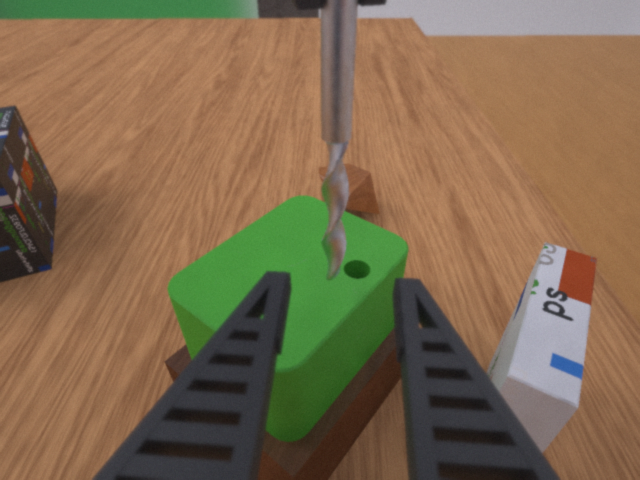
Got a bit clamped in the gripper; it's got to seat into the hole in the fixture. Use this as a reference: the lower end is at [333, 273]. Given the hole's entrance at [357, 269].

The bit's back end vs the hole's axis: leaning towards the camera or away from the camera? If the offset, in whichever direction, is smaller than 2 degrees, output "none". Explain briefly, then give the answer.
Lower end at [333, 273]
50 mm back along its center line: [336, 141]
If it were straight, that would be at [336, 141]
The difference has a component of 0.0 px towards the camera
At about 1.69 px/mm, that's 0.0 / 1.69 = 0.0 mm
Its back end leans asin(0.0 / 50) = 0° that way
Final answer: none
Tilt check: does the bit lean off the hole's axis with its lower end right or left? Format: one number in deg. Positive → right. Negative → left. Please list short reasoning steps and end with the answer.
Lower end at [333, 273]
50 mm back along its center line: [336, 141]
If it were straight, that would be at [336, 141]
The difference has a component of 0.0 px right
At about 3.69 px/mm, that's 0.0 / 3.69 = 0.0 mm
Its back end leans asin(0.0 / 50) = 0° that way
Final answer: 0
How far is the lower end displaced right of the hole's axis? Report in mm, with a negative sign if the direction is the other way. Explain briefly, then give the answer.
Lower end at [333, 273], hole at [357, 269]
Gap along the axis ≈ 9.3 mm
Pushed straight in, it lands at [332, 291]
Its miss has a component of 23.3 px left
Scale that way ≈ 2.68 px/mm
Offset = 23.3 / 2.68 = 8.7 mm
Final answer: -8.7
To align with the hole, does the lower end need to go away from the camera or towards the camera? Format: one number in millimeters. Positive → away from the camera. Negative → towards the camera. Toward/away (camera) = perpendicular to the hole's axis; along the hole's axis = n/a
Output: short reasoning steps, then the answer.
Lower end at [333, 273], hole at [357, 269]
Gap along the axis ≈ 9.3 mm
Pushed straight in, it lands at [332, 291]
Its miss has a component of 23.4 px towards the camera
Scale that way ≈ 1.91 px/mm
Offset = 23.4 / 1.91 = 12.3 mm
Final answer: 12.3
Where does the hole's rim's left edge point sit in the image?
[343, 268]
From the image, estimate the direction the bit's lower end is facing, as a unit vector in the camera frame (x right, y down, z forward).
[0.00, 0.77, 0.64]
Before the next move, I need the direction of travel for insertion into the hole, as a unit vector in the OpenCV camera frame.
[0.00, 0.77, 0.64]
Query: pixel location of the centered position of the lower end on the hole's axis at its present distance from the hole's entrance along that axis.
[358, 251]
